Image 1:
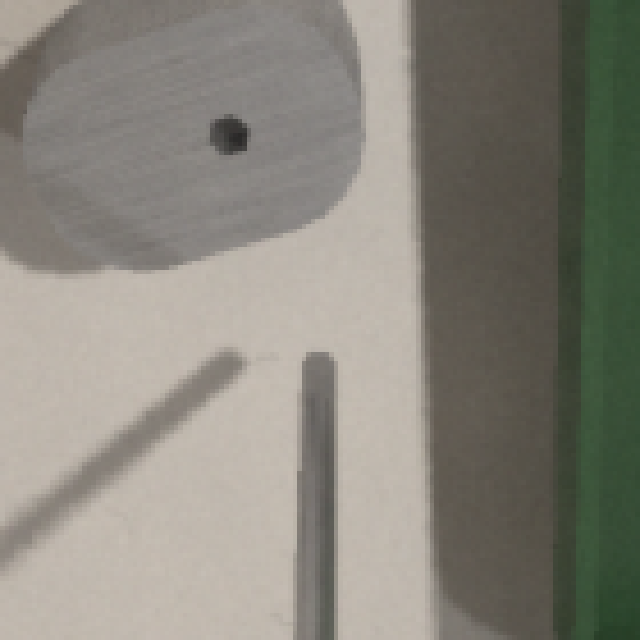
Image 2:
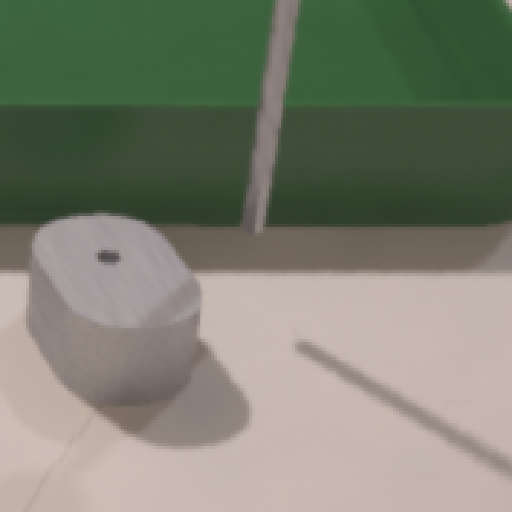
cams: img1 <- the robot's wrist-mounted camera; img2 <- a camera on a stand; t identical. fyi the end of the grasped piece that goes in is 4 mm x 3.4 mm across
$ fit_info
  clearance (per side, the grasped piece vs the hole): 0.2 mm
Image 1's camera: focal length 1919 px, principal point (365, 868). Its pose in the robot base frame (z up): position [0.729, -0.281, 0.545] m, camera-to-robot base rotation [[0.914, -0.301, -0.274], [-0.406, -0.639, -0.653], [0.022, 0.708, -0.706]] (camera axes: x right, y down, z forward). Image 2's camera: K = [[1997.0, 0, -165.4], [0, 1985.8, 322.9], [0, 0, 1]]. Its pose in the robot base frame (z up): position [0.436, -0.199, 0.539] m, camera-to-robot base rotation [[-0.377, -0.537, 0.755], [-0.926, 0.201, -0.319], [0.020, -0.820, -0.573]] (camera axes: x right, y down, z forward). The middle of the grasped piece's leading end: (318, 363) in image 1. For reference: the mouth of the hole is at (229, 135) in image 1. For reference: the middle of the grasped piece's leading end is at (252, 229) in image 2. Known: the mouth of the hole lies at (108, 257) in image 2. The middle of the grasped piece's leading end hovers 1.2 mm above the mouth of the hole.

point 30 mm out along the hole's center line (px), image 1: (219, 278)
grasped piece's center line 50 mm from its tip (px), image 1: (314, 635)
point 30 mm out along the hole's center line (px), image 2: (126, 104)
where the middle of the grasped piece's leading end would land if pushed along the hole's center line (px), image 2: (251, 234)
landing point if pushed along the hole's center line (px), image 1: (318, 358)

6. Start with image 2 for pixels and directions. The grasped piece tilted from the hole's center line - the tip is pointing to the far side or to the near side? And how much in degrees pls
far side, 0.8 deg

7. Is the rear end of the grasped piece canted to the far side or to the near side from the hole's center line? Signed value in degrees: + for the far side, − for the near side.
-0.8

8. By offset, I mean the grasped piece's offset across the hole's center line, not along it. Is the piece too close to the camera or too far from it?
Too far

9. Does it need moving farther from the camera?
No.

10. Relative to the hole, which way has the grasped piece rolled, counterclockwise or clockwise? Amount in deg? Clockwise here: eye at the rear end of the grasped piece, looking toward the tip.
Can't tell exactly from this view: probably between 23.0 deg clockwise and 6.0 deg counterclockwise. A closer look or another angle would help.
